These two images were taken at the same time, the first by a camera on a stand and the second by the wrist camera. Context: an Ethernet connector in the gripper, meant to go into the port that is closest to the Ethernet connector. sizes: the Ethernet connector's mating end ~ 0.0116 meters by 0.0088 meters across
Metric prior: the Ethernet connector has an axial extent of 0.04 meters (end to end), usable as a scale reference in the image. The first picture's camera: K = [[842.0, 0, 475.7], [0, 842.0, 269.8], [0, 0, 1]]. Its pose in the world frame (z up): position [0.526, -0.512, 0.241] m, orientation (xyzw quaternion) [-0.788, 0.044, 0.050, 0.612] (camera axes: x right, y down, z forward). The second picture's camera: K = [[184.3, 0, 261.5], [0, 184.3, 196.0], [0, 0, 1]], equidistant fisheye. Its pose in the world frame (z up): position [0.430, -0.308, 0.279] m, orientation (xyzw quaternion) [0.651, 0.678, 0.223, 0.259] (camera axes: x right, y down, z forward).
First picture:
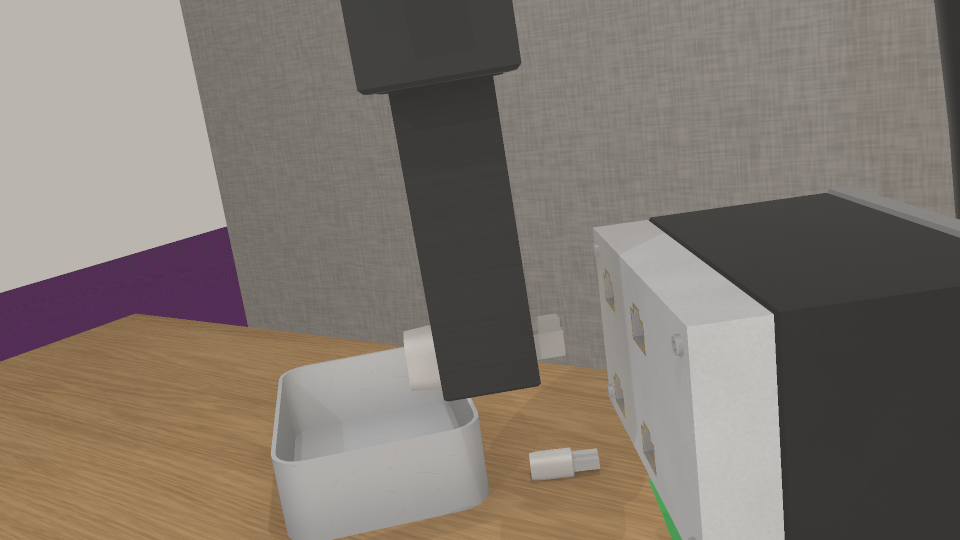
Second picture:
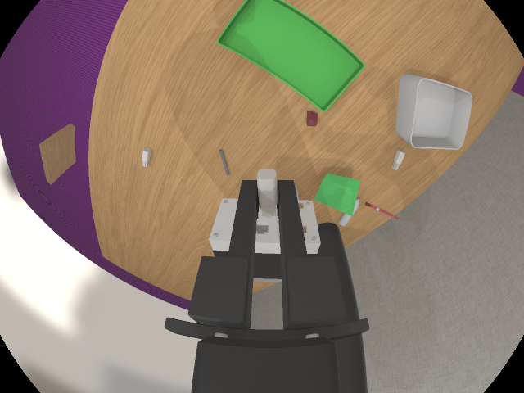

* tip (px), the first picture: (560, 336)
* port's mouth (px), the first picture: (637, 330)
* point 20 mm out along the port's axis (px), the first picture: (558, 342)
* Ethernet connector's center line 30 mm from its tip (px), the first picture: (444, 354)
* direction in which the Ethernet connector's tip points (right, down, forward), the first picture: [0.99, -0.15, 0.05]
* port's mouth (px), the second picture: (261, 228)
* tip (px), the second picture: (269, 213)
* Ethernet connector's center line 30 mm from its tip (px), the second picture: (267, 184)
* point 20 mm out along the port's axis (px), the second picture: (260, 213)
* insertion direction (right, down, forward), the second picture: [0.02, 0.77, 0.64]
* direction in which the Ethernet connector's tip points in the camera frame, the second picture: [0.07, 0.77, 0.63]
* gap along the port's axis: 18.3 mm
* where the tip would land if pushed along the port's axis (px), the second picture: (268, 227)
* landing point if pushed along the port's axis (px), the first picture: (631, 326)
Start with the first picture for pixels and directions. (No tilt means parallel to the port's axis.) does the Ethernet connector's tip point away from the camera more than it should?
yes
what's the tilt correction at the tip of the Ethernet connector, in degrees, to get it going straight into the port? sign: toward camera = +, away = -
+2°
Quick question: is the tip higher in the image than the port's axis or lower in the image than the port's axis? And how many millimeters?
higher, 1.4 mm
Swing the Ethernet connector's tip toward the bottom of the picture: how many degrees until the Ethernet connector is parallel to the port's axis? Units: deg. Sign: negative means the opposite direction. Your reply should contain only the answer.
1
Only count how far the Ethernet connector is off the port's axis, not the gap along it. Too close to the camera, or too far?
Too far.
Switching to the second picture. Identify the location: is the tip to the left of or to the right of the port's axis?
right
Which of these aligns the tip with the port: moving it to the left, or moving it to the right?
left
